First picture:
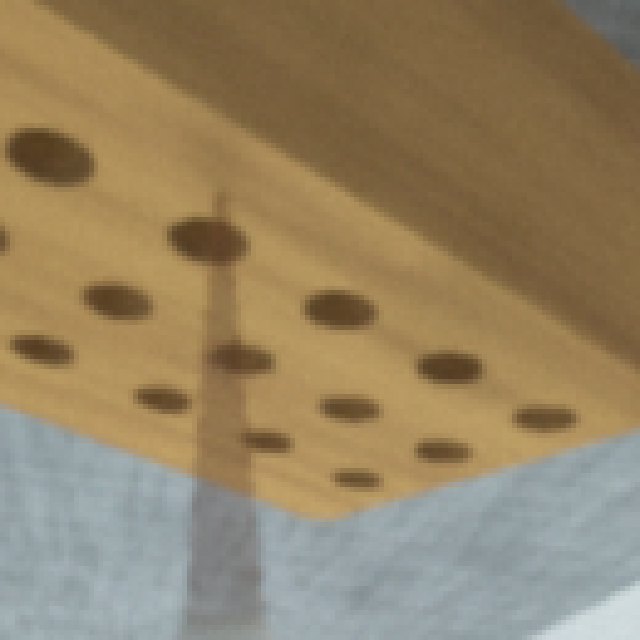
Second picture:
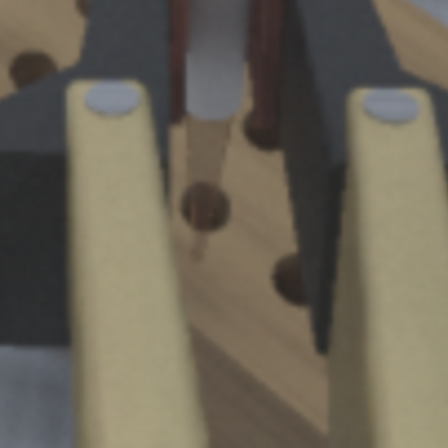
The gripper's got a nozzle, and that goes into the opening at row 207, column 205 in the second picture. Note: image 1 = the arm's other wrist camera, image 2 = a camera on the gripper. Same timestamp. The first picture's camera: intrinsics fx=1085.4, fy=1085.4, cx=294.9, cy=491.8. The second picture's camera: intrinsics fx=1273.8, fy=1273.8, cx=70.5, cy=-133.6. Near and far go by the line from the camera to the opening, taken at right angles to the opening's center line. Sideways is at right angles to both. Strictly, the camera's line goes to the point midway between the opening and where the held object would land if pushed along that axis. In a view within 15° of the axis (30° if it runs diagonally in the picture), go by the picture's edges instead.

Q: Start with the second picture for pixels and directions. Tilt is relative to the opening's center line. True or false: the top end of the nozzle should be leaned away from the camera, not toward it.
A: False
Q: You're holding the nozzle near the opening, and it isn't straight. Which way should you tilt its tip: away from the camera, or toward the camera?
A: away
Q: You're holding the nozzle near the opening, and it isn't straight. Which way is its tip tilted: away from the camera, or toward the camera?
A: toward
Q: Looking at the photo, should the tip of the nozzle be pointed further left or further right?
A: It should be pointed further left.
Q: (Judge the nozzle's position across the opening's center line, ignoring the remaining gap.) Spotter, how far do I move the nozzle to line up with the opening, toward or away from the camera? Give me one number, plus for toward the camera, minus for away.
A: -7.8 mm
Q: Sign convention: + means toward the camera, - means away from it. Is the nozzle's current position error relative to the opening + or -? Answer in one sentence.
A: The error is +.
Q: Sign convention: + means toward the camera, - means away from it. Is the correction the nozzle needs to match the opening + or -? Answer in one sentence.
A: The correction is -.
